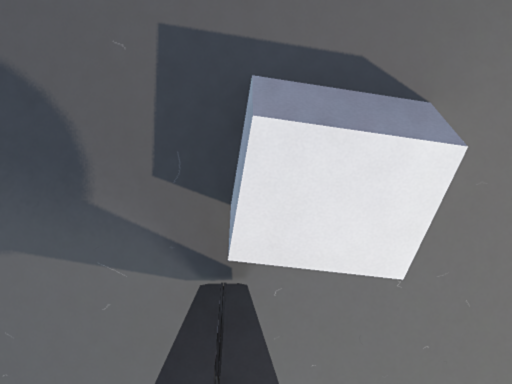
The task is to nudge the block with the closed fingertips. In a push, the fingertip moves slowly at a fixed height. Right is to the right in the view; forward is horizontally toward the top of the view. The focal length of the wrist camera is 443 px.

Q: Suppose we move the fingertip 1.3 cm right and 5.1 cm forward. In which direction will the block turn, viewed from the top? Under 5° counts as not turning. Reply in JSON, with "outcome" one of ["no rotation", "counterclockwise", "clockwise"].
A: {"outcome": "clockwise"}

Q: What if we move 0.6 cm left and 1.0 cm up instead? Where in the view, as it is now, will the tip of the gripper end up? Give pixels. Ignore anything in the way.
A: (206, 310)

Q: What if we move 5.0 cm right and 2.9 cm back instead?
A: (350, 337)

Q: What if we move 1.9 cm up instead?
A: (221, 330)
